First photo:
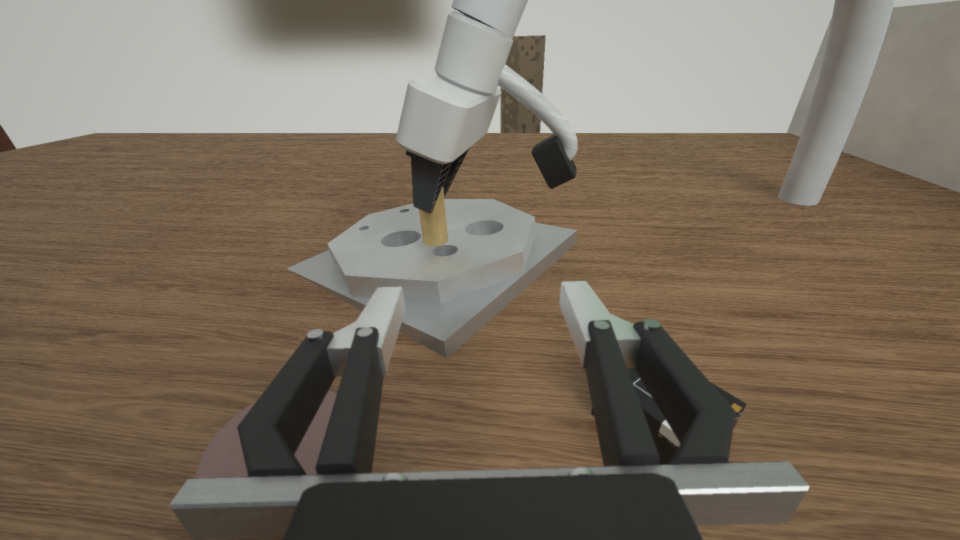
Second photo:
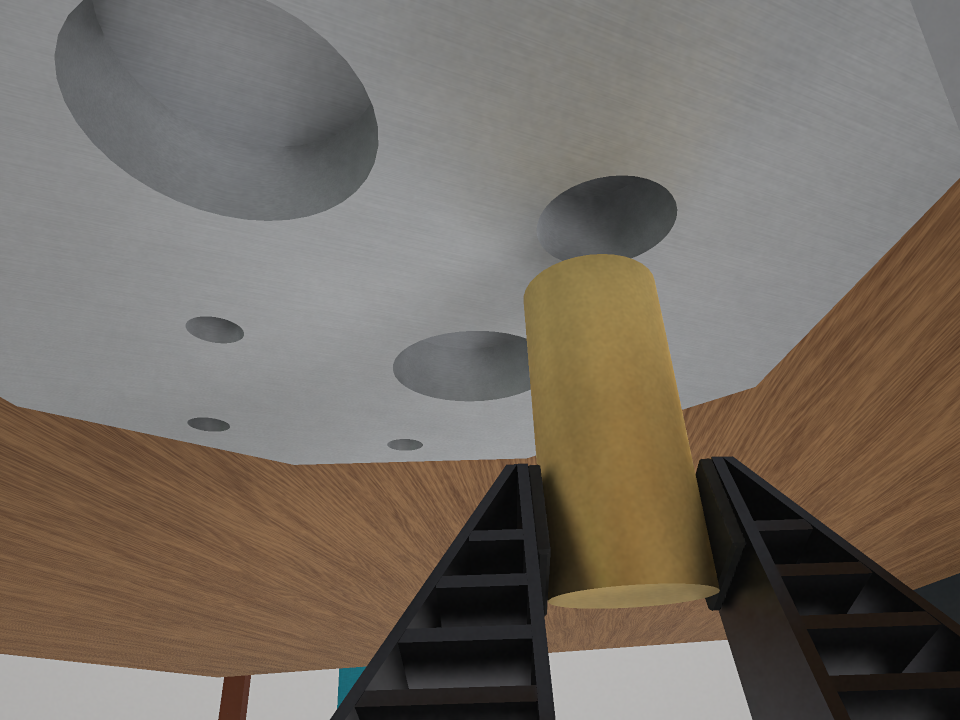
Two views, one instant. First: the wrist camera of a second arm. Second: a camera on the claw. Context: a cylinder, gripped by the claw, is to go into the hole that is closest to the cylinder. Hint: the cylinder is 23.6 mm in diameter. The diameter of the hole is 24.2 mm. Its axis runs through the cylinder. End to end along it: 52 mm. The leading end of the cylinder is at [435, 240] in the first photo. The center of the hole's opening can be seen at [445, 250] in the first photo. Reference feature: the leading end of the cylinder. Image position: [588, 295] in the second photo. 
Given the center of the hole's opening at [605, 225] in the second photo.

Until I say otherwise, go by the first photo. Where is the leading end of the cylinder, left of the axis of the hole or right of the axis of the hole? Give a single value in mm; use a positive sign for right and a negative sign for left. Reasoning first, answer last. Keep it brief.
Tip at [435, 240], hole at [445, 250]
Gap along the axis ≈ 8.5 mm
Pushed straight in, it lands at [437, 248]
Its miss has a component of 7.9 px left
Scale that way ≈ 1.06 px/mm
Offset = 7.9 / 1.06 = 7.5 mm
=> -7.5
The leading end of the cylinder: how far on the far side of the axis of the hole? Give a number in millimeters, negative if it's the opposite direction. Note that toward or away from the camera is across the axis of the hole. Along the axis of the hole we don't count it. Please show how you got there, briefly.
The first photo: tip at [435, 240], hole at [445, 250]
The second photo: tip at [588, 295], hole at [605, 225]
Let g be the gap along the axis, d the offset away from the first photo's camera, and s the offset to the right in the first photo
s ≈ -7.4 mm
In the first photo it looks 10.2 mm out along the axis: 0.91 g + 0.42 d = 10.2
In the second photo it looks -4.9 mm across the axis (right is positive): -0.99 d - 0.13 s = -4.9
Solving: g = 8.5 mm, d = 5.9 mm
=> 5.9
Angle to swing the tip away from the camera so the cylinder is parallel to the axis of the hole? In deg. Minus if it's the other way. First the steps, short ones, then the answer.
If it were straight, the cylinder would be seen about 67° from end-on
It's seen about 66° from end-on
Its back end leans 67 - 66 = 1° towards the camera, so its tip points away from the camera
=> -1
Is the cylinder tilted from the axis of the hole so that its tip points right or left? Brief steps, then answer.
Tip at [435, 240]
20 mm back along its center line: [433, 220]
If it were straight, that would be at [432, 220]
The difference has a component of 0.7 px right
At about 1.1 px/mm, that's 0.7 / 1.1 = 0.6 mm
Its back end leans asin(0.6 / 20) = 2° that way, so its tip points left
=> left
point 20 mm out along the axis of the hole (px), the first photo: [442, 230]
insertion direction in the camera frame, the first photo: [0.08, 0.87, 0.48]
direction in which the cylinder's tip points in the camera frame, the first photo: [0.05, 0.87, 0.49]
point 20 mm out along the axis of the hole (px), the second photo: [620, 324]
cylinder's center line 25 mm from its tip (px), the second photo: [606, 422]
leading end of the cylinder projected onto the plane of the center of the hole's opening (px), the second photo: [583, 256]
